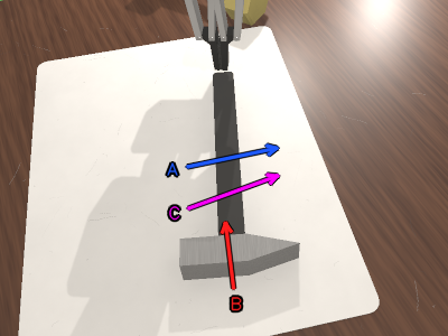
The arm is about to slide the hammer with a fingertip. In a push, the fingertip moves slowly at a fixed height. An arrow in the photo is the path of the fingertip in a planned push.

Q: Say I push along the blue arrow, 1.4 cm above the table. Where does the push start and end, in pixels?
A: From (187, 166) to (276, 148)

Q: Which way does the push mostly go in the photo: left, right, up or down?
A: right

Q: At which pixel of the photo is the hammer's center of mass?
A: (228, 240)

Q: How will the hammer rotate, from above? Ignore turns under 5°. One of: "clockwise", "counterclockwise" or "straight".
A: clockwise
